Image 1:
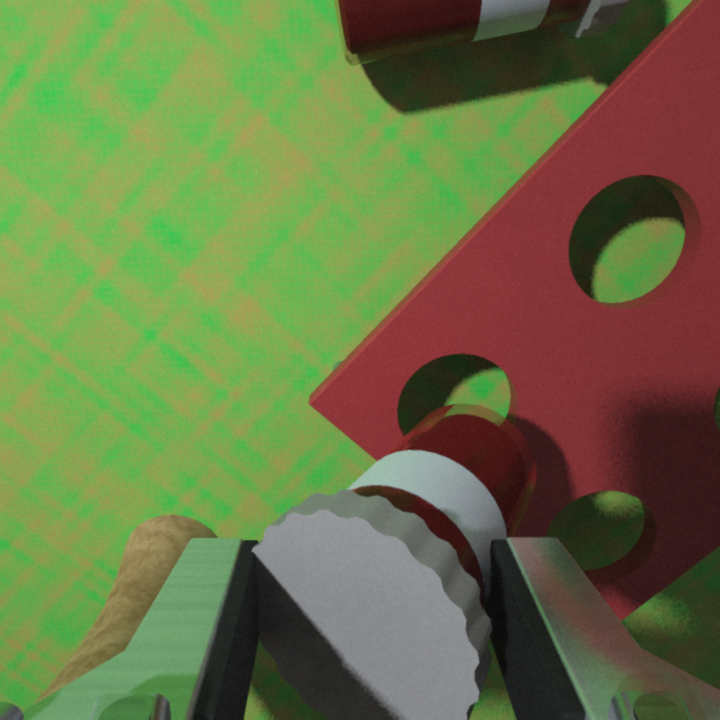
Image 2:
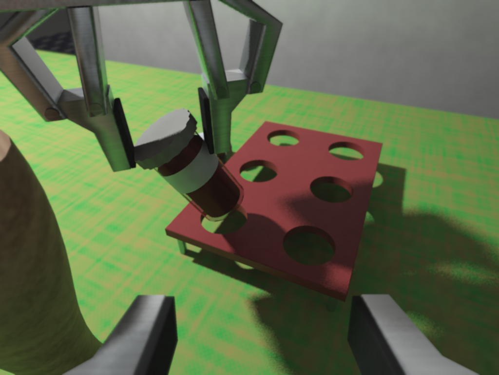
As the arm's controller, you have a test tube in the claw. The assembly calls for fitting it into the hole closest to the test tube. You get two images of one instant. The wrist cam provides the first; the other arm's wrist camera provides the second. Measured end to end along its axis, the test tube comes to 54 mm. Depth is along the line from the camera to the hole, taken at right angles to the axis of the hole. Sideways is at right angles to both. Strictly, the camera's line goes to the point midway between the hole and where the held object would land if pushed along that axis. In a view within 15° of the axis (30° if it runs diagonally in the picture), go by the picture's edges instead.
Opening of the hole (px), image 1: x=457, y=410
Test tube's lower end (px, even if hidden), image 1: x=471, y=462
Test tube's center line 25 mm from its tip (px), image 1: x=430, y=520
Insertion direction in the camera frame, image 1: [-0.01, -0.29, 0.96]
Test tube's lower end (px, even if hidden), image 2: x=224, y=202
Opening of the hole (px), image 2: x=223, y=216
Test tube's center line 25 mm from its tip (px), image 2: x=198, y=174
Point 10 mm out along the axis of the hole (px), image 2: x=222, y=204
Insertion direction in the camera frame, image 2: [0.02, 0.78, 0.62]
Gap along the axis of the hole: 15.8 mm
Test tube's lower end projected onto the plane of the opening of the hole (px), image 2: x=226, y=222
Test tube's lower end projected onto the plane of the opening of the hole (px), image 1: x=457, y=429
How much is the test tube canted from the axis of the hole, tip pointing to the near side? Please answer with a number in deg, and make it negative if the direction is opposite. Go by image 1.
-16
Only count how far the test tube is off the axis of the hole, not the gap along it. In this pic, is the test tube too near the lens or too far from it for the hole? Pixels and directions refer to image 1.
Too far
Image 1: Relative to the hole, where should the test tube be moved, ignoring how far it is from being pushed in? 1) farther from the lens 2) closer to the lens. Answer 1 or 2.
2
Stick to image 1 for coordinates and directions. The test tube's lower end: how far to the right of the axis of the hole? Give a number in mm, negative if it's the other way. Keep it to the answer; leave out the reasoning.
-2.0
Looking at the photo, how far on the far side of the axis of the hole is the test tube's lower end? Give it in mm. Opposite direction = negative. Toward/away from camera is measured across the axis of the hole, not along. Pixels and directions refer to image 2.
-4.8
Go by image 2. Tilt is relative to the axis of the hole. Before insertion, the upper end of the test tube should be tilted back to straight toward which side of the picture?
Right
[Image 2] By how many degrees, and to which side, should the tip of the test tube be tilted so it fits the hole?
29° to the left
